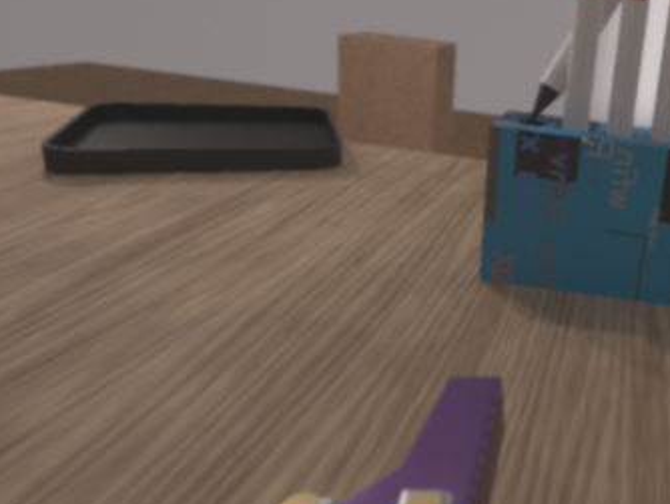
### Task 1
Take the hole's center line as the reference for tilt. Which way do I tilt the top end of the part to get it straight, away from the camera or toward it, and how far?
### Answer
Toward the camera, 18.3 degrees
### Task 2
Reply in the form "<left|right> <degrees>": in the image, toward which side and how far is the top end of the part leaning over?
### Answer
right 26.9
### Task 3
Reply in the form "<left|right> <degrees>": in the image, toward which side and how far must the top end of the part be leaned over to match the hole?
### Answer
left 26.9
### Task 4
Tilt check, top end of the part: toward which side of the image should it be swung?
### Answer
Left
